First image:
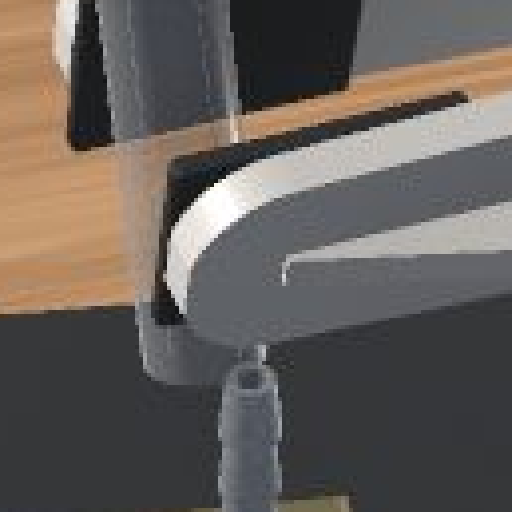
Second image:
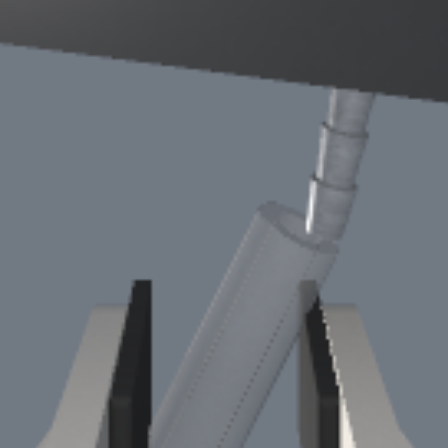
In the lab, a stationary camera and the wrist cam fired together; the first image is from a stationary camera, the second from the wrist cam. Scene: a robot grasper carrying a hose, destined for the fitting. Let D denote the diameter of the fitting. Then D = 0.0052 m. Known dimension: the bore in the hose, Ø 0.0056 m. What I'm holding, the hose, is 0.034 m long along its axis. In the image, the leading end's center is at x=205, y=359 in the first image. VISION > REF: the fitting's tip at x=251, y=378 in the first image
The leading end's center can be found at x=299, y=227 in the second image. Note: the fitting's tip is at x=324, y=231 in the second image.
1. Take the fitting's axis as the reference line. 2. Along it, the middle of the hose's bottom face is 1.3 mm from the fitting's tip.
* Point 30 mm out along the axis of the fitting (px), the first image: x=254, y=76
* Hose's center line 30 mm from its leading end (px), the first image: x=164, y=15
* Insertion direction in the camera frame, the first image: [-0.05, 0.85, 0.53]
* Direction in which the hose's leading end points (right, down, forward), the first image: [0.08, 0.94, 0.33]
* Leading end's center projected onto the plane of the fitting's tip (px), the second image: x=302, y=216
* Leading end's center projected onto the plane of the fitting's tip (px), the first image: x=205, y=371

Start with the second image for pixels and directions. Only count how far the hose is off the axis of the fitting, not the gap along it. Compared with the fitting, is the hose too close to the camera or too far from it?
Too far

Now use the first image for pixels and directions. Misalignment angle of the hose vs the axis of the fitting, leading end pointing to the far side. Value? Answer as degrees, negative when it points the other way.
-13.0

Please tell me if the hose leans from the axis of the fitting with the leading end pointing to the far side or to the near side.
Near side

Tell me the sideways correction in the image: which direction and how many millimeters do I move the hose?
Right, 3.7 mm
